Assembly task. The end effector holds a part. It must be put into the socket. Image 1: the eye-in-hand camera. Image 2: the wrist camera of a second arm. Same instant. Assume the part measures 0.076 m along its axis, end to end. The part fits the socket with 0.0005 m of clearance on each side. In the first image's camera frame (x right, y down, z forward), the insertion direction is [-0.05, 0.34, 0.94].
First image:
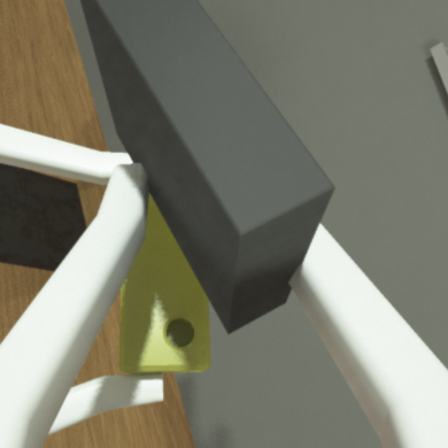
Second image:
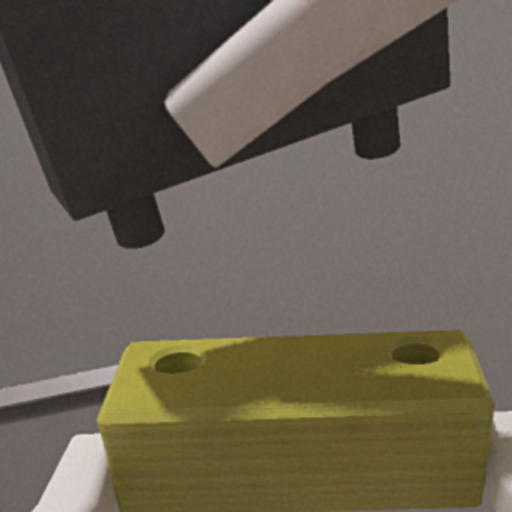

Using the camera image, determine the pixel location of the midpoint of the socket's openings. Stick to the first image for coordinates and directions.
(179, 261)

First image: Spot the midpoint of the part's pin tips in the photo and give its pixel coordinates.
(195, 225)

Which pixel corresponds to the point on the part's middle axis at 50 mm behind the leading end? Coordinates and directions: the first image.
(189, 134)

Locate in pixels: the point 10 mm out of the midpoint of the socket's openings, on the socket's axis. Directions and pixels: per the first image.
(179, 255)

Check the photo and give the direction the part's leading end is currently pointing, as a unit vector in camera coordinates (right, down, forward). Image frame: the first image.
[0.03, 0.46, 0.89]

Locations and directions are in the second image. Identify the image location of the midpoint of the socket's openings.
(295, 354)

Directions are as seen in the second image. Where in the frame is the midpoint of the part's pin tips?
(264, 193)

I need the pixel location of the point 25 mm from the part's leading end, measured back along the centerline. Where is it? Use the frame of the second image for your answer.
(232, 39)

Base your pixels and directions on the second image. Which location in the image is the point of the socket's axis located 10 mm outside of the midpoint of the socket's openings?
(293, 308)

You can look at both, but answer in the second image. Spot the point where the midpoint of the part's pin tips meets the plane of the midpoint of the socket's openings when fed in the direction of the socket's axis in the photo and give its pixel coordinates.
(275, 345)

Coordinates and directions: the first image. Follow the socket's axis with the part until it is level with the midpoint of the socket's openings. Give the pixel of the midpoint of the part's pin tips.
(191, 249)

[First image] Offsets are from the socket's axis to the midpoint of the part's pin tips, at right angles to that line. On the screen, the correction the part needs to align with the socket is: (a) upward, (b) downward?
(b) downward

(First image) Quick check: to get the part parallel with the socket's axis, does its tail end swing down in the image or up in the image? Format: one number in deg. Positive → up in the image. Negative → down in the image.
-7.5

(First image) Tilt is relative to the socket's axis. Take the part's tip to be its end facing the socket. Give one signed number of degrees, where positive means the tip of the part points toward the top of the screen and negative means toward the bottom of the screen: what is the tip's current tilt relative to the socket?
-7.5

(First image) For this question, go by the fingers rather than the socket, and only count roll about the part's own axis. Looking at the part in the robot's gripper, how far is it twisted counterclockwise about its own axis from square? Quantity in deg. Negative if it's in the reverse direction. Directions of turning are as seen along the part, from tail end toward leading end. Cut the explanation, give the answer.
26.5

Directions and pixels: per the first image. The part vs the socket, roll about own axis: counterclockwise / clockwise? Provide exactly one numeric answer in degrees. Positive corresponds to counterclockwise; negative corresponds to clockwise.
26.5

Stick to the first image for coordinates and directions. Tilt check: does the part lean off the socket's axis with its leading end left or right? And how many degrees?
Right, 4.2 degrees

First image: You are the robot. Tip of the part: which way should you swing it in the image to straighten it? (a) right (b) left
b

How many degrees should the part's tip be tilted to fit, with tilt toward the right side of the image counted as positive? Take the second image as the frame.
-7.8°
